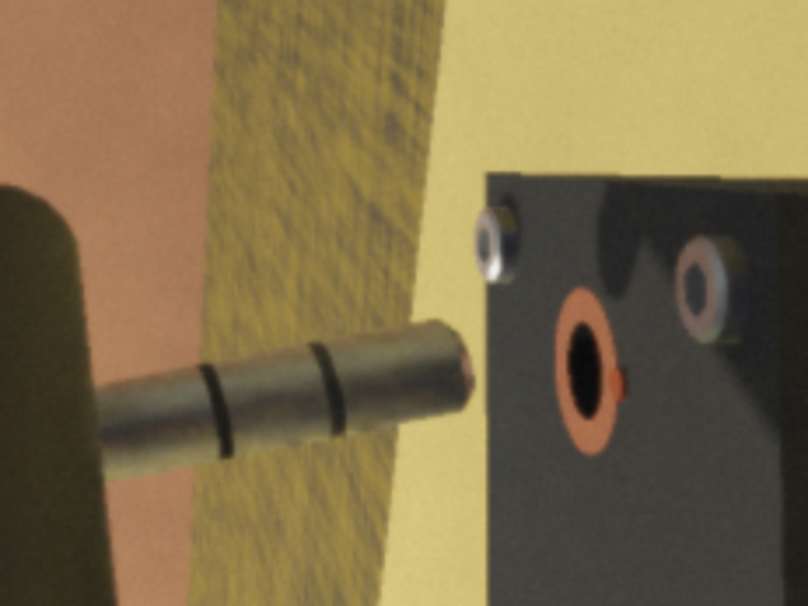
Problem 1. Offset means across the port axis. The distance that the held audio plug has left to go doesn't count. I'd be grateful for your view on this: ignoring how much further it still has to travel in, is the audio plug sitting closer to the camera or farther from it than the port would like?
closer
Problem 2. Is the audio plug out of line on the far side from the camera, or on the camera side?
On the camera side, 1 mm.
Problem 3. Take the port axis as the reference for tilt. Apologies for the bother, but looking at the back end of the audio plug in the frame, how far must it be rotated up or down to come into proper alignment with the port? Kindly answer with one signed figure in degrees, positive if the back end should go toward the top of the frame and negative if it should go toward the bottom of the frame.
+12.2°
